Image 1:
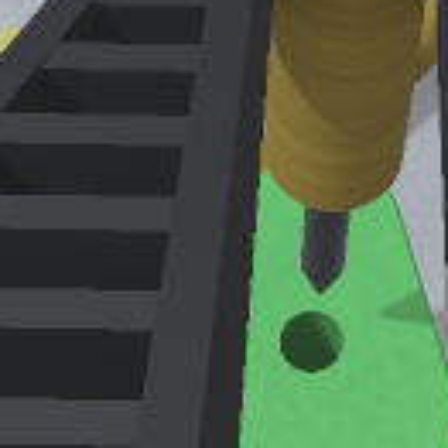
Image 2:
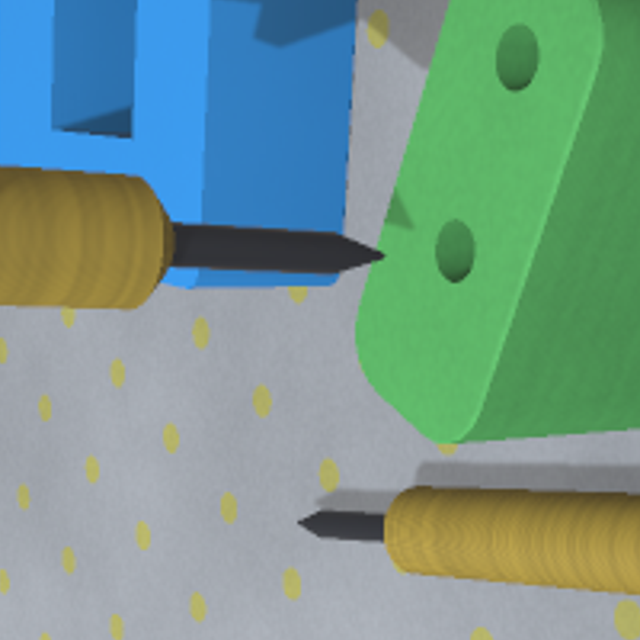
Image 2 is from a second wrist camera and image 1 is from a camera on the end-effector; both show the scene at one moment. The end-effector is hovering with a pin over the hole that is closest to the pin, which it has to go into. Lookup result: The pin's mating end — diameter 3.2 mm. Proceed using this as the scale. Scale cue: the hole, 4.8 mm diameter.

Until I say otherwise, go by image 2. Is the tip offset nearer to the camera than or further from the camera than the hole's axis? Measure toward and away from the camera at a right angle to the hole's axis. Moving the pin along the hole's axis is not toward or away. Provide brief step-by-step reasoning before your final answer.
Image 2: tip at (383, 256), hole at (455, 251)
Image 1: tip at (319, 291), hole at (311, 341)
Let g be the gap along the axis, d the offset away from image 2's camera, and s the offset downward in image 2
s ≈ 0.3 mm
In image 2 it looks 5.4 mm out along the axis: 0.77 g + 0.64 d = 5.4
In image 1 it looks 0.6 mm across the axis (right is positive): 0.76 d - 0.65 s = 0.6
Solving: g = 6.1 mm, d = 1.0 mm
So: Further
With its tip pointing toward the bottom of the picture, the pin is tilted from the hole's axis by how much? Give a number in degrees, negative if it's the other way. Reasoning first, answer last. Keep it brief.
Tip at (383, 256)
20 mm back along its center line: (152, 243)
If it were straight, that would be at (155, 258)
The difference has a component of 14.3 px toward the top of the picture
At about 14.58 px/mm, that's 14.3 / 14.58 = 1.0 mm
Its back end leans asin(1.0 / 20) = 3° that way, so its tip points toward the bottom of the picture
So: +3
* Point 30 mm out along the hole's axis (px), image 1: (309, 135)
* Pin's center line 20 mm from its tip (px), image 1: (332, 159)
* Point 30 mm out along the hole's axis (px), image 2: (113, 253)
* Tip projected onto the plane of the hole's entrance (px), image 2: (445, 255)
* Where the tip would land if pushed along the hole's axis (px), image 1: (320, 328)
